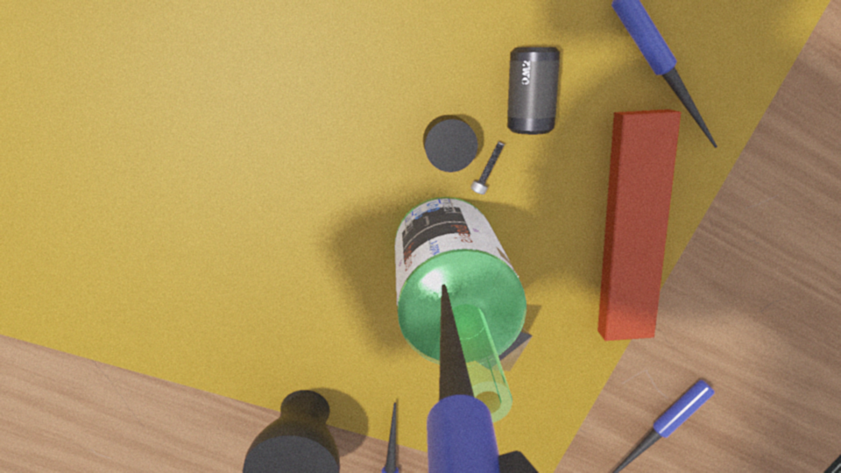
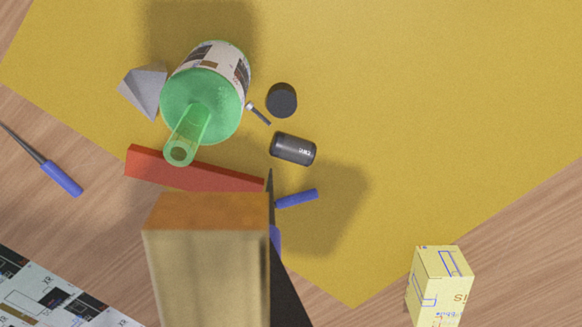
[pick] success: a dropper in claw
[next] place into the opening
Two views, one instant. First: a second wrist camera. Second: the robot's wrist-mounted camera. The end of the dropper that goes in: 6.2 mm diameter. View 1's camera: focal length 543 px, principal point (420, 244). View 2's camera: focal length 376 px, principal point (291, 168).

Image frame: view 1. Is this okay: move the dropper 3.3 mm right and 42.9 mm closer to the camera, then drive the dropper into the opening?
Not yet. That move goes the wrong way. Tilt the dropper's tail end 3° right, pivoting on its tip. Shift the dropper 3.3 mm right and 42.9 mm farther from the camera. Then push it straight in.
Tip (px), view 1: (443, 286)
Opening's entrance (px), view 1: (487, 402)
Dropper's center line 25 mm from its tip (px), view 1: (450, 345)
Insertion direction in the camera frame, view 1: [-0.06, -0.35, 0.94]
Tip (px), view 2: (270, 169)
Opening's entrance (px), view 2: (178, 153)
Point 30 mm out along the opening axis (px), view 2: (160, 190)
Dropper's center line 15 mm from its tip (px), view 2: (269, 187)
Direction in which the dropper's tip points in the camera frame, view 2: [-0.02, -0.48, 0.88]
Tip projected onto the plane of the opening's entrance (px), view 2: (271, 156)
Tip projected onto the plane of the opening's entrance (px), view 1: (439, 267)
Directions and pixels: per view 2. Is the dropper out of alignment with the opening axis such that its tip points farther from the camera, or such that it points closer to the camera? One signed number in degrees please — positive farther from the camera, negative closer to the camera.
3
